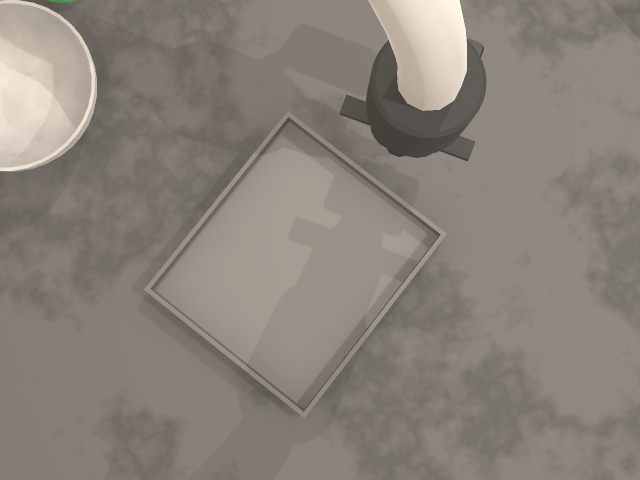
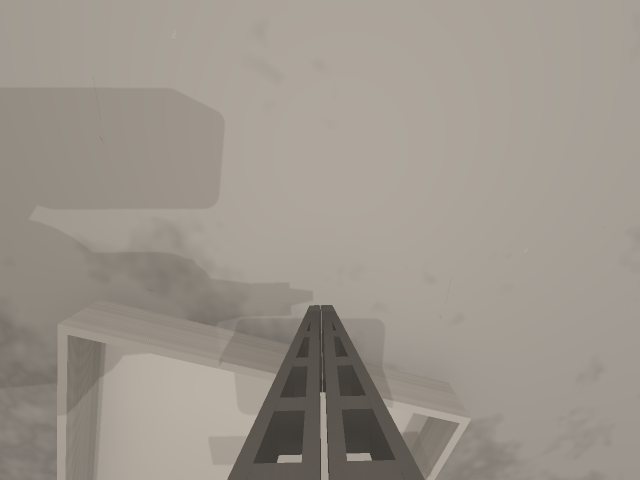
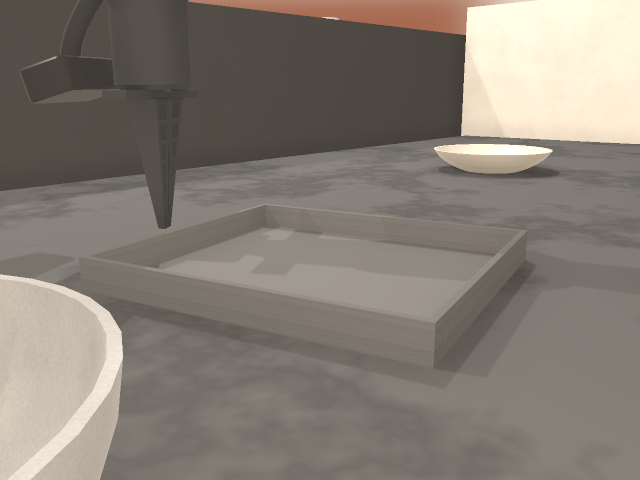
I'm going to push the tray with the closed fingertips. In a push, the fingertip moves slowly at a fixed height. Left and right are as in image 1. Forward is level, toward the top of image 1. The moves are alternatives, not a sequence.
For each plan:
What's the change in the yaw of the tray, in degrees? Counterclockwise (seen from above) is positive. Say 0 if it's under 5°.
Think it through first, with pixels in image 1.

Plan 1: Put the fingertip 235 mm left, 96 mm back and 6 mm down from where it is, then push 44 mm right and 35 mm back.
Center of mass: (296, 262)
Path: (140, 257) to (187, 295)
Looking along the push, its line passes 85 mm right of the center of mass.
Pushing on the right turns it counterclockwise.
Answer: 11

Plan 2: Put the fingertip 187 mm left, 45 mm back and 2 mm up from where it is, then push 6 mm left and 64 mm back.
Center of mass: (296, 262)
Path: (192, 200) to (184, 270)
Looking along the push, its line passes 100 mm right of the center of mass.
Pushing on the right turns it counterclockwise.
Answer: 10

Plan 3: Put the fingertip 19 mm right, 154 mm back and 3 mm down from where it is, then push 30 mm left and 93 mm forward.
Center of mass: (296, 262)
Path: (418, 320) to (384, 219)
Looking along the push, its line passes 89 mm right of the center of mass.
Pushing on the right turns it counterclockwise.
Answer: 23
